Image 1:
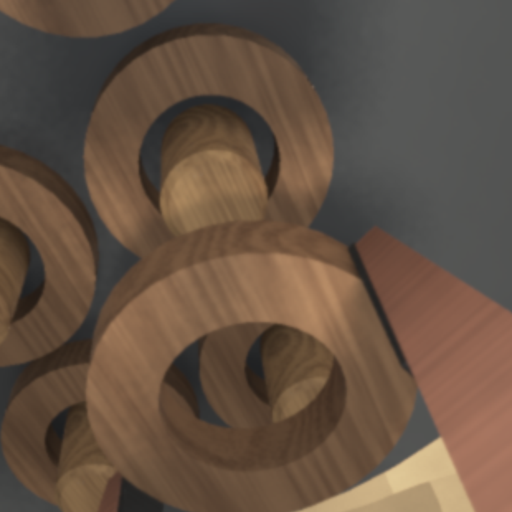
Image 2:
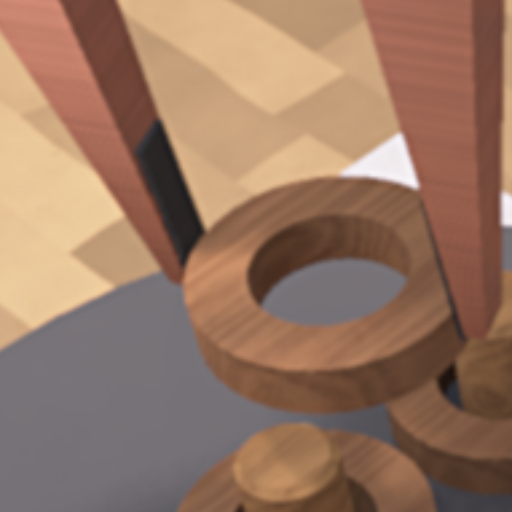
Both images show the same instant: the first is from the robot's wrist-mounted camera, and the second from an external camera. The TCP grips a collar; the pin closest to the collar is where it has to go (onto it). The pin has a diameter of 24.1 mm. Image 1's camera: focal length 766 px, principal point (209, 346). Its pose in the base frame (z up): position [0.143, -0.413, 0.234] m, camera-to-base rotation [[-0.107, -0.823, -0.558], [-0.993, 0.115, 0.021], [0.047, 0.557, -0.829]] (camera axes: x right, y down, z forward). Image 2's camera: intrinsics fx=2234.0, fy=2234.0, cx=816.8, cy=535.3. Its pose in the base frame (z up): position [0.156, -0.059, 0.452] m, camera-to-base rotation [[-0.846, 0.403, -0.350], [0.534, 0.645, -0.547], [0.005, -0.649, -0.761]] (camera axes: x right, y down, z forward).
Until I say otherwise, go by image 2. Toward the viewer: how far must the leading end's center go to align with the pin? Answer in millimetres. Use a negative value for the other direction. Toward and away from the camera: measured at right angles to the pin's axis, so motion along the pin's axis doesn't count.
7.6
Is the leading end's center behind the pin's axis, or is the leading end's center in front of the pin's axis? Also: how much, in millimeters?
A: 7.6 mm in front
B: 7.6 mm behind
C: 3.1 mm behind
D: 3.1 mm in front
B
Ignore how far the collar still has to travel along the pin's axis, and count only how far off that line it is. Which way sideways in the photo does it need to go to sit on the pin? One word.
left
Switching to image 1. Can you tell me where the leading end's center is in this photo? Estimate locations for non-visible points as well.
(246, 360)
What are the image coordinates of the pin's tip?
(214, 206)
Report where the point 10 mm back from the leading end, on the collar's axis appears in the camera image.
(251, 391)
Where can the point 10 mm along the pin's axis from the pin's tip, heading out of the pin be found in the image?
(217, 225)
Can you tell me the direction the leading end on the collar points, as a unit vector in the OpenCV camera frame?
[-0.05, -0.56, 0.83]
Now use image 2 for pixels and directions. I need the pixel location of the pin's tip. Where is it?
(285, 455)
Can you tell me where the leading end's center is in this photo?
(338, 313)
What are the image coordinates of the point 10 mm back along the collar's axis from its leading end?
(331, 280)
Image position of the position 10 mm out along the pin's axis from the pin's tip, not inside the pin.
(277, 425)
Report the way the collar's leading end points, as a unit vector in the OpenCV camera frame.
[-0.01, 0.65, 0.76]
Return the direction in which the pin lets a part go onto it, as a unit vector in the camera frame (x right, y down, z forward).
[-0.01, 0.65, 0.76]
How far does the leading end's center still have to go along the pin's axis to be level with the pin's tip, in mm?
32.4 mm
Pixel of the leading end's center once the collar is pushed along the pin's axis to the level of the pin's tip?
(360, 414)
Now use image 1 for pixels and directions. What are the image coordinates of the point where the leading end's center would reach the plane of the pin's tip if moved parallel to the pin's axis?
(234, 282)
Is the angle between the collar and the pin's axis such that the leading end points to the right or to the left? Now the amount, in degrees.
0°
